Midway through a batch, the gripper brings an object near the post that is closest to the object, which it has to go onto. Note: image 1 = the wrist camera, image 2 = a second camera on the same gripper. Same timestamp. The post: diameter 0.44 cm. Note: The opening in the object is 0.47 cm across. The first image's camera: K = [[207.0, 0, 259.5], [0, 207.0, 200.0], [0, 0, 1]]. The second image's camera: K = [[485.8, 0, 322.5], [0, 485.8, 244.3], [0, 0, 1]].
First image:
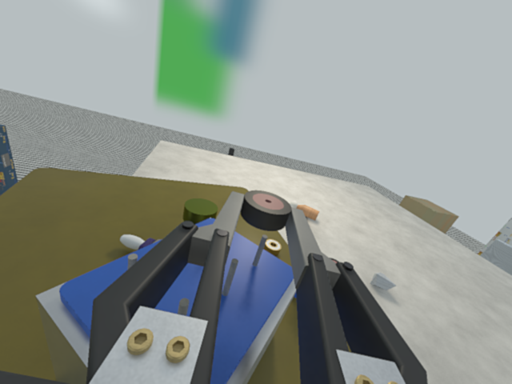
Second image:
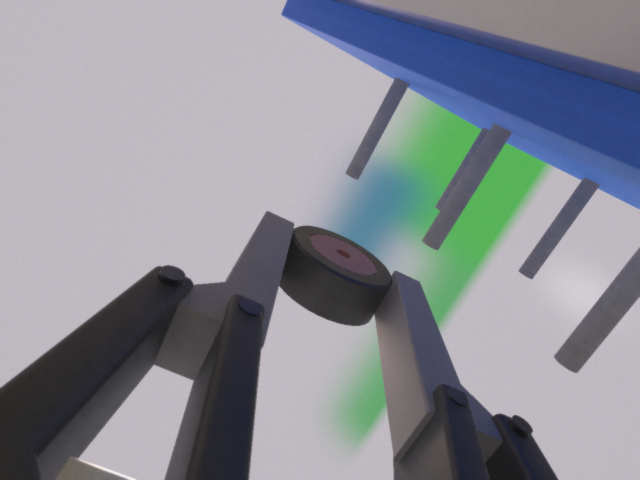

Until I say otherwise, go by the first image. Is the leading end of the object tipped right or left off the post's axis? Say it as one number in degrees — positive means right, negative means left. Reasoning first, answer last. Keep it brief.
Leading end at [262, 217]
10 mm back along its center line: [266, 205]
If it were straight, that would be at [266, 206]
The difference has a component of 0.1 px left
At about 1.42 px/mm, that's 0.1 / 1.42 = 0.1 mm
Its rear end leans asin(0.1 / 10) = 1° that way, so its leading end points right
Answer: 1
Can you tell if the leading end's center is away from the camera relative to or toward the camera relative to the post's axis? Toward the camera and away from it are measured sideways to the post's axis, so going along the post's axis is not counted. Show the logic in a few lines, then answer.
The first image: leading end at [262, 217], post at [265, 236]
The second image: leading end at [343, 253], post at [351, 176]
Let g be the gap along the axis, d the offset away from the first image's camera, and s the offset to the right in the first image
s ≈ -6.3 mm
In the first image it looks 11.9 mm out along the axis: 0.84 g + 0.55 d + 0.01 s = 11.9
In the second image it looks 21.4 mm out along the axis: 0.99 g - 0.16 d + 0.05 s = 21.4
Solving: g = 20.4 mm, d = -9.4 mm
Answer: Toward
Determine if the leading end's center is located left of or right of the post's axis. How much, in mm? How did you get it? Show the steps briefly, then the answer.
Leading end at [262, 217], post at [265, 236]
Gap along the axis ≈ 20.5 mm
Pushed straight on, it lands at [255, 240]
Its miss has a component of 8.0 px left
Scale that way ≈ 1.28 px/mm
Offset = 8.0 / 1.28 = 6.2 mm
Answer: Left, 6.2 mm
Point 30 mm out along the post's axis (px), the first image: [276, 204]
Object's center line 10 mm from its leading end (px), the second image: [328, 280]
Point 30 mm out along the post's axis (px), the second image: [307, 258]
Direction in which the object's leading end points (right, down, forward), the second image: [0.44, -0.84, -0.32]
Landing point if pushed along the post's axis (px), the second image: [376, 194]
